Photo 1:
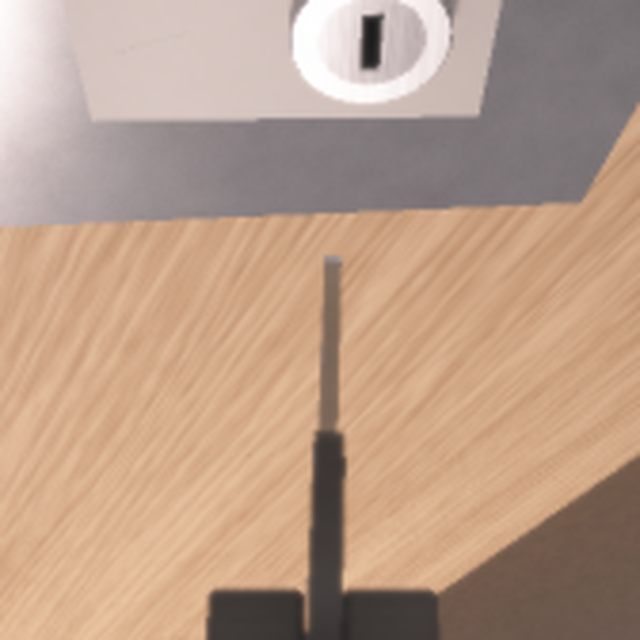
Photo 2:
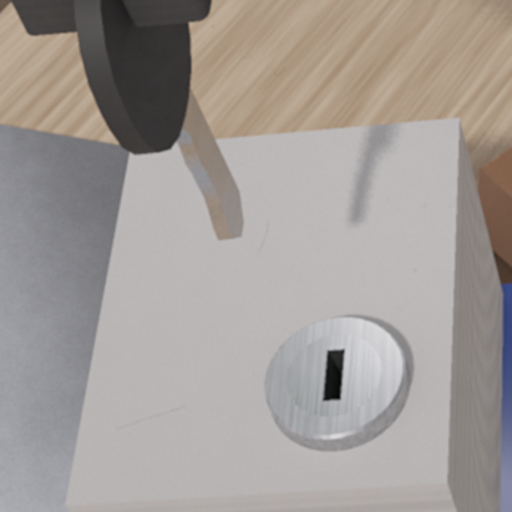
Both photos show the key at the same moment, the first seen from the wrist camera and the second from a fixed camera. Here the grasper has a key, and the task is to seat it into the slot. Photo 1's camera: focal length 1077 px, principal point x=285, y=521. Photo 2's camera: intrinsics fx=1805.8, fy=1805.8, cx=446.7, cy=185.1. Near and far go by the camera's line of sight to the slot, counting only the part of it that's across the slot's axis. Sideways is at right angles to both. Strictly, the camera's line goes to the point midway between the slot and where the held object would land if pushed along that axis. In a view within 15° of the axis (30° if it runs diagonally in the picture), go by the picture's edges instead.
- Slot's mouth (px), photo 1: x=371, y=42
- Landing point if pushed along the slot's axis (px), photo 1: x=327, y=40
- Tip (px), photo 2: x=235, y=230
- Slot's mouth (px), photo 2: x=334, y=375
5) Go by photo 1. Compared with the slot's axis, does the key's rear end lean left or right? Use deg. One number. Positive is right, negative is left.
-2.4
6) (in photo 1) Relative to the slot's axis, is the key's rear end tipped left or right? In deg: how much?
Left, 2.4°
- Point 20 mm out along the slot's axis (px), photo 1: x=376, y=166
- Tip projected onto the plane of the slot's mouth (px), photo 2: x=296, y=374
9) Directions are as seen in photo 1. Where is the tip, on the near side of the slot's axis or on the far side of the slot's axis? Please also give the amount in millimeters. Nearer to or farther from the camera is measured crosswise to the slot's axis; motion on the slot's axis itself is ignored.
Near side, 0.8 mm
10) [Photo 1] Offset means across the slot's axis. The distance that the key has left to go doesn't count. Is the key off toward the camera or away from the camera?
toward the camera
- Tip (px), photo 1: x=332, y=261
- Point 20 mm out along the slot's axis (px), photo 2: x=302, y=293
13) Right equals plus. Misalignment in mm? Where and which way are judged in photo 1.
-5.5 mm
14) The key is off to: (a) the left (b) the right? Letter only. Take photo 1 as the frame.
a
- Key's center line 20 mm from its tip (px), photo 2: x=186, y=130
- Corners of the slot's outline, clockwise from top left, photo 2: x=327, y=350, x=345, y=349, x=341, y=400, x=322, y=401
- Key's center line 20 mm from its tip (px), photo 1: x=327, y=416
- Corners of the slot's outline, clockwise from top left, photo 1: x=362, y=14, x=384, y=13, x=379, y=69, x=359, y=69
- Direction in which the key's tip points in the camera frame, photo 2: [0.21, 0.62, 0.76]
